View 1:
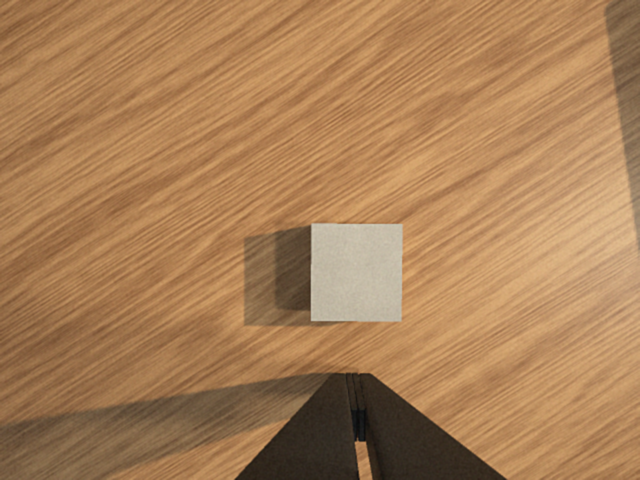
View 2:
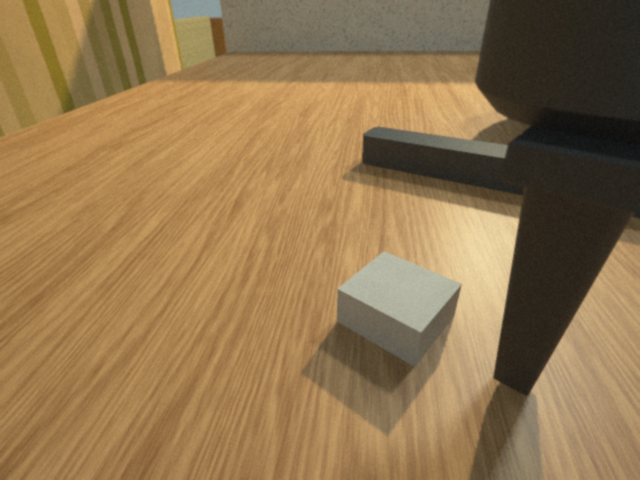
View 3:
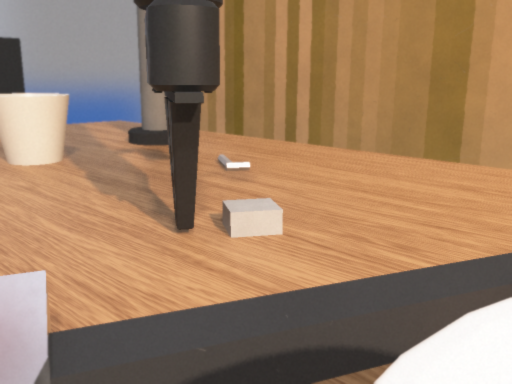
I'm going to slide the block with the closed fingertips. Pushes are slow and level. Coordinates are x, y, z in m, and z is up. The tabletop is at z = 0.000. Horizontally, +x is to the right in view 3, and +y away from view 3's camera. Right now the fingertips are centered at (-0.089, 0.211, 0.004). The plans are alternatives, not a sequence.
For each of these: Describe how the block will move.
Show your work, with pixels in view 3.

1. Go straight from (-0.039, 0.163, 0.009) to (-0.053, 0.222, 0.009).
Center of mass: (251, 216)
Path: (260, 244) to (239, 215)
Looking along the push, its line passes 0.008 m left of the center of mass.
Pushing on the left turns it clockwise.
Answer: It slides, and turns clockwise by about 30° (seen from above).

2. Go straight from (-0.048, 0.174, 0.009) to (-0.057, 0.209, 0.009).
Center of mass: (251, 216)
Path: (245, 237) to (233, 220)
Looking along the push, its line passes 0.014 m left of the center of mass.
Pushing on the left turns it clockwise.
Answer: It slides, and turns clockwise by about 30° (seen from above).
